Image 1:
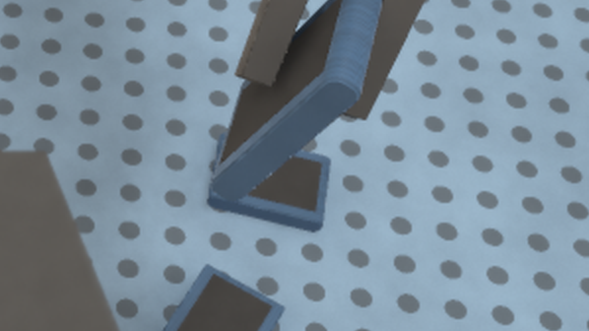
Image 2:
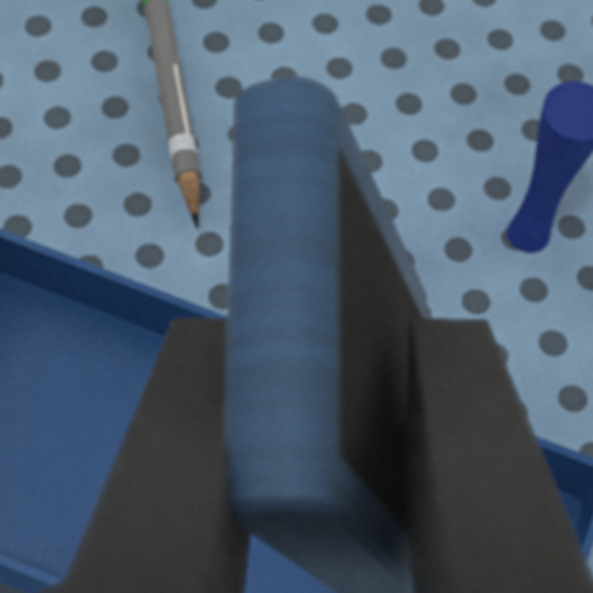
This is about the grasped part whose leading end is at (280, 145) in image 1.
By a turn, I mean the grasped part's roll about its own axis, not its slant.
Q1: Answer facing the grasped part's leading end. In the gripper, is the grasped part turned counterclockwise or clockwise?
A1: Clockwise
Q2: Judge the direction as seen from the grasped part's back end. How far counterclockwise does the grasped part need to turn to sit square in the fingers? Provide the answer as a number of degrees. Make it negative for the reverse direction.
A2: -15
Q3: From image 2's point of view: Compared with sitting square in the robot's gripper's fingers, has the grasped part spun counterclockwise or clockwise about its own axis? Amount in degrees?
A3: Counterclockwise, 15°
